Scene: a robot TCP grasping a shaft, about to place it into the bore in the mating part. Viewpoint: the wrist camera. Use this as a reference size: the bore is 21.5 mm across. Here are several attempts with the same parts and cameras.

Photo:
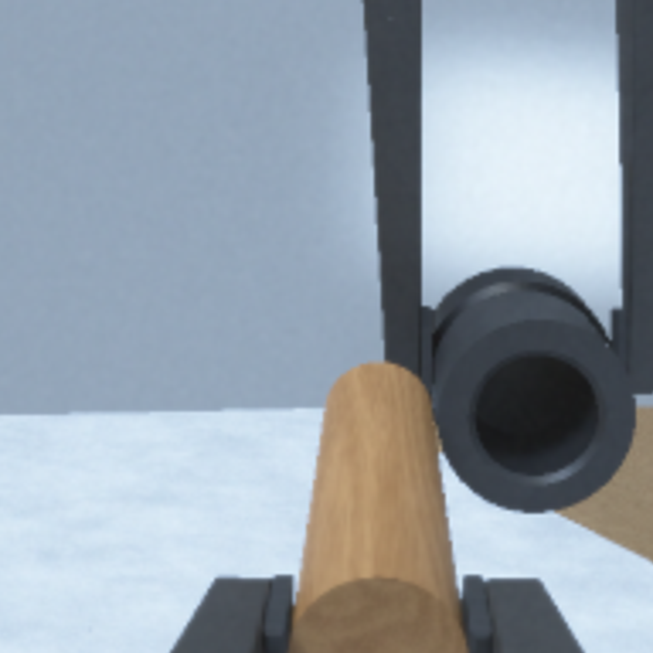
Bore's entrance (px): (537, 418)
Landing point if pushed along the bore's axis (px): (378, 414)

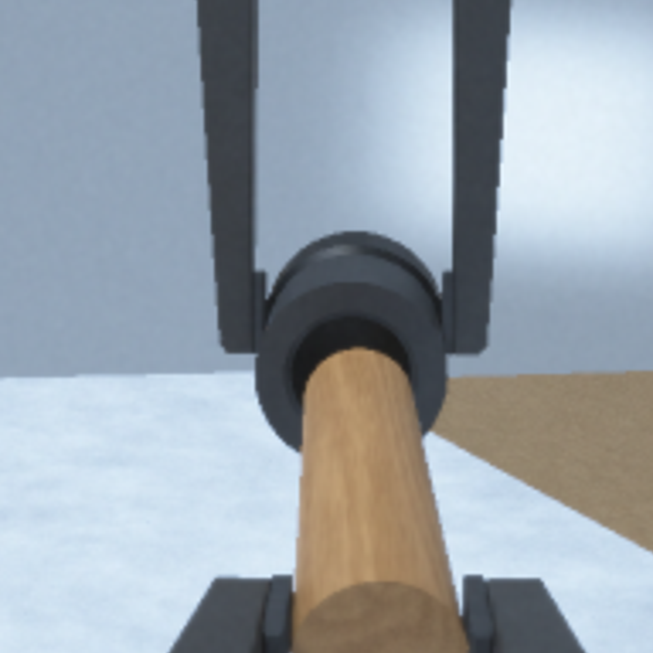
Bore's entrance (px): (351, 377)
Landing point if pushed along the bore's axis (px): (359, 384)

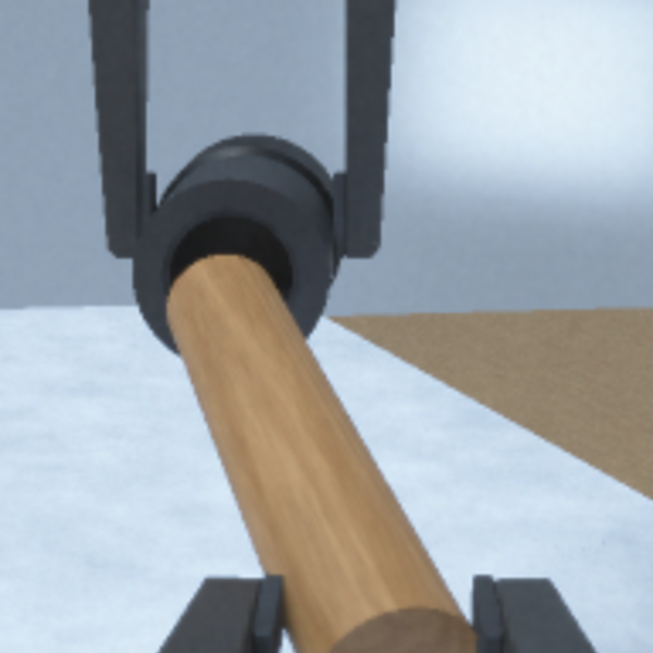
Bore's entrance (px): (230, 277)
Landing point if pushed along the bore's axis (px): (230, 288)

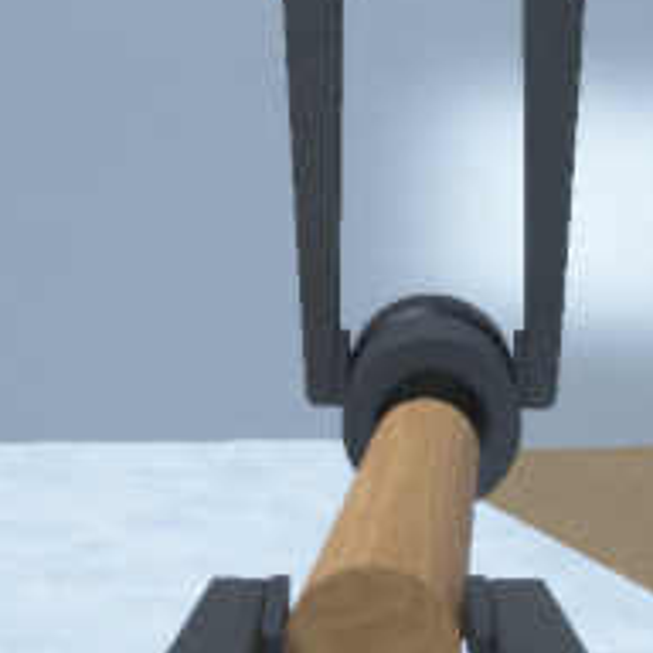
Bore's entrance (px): (431, 427)
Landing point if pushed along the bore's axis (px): (425, 415)

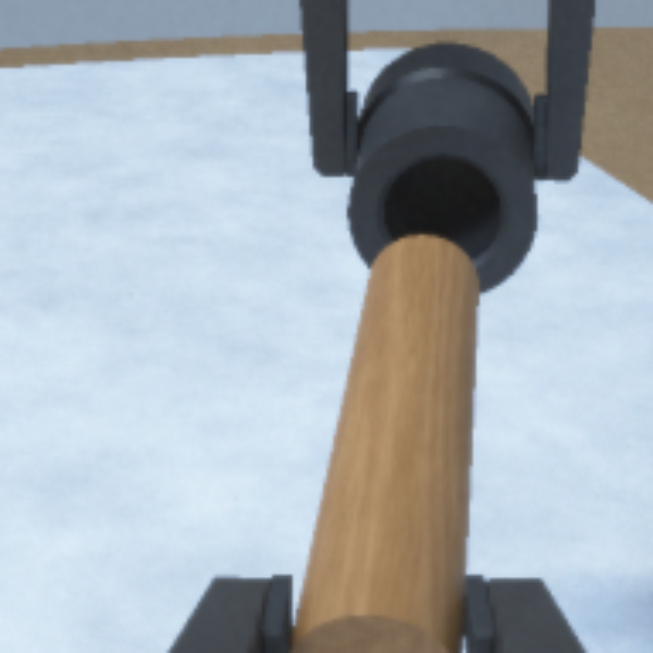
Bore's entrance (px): (442, 216)
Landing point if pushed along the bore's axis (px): (428, 227)
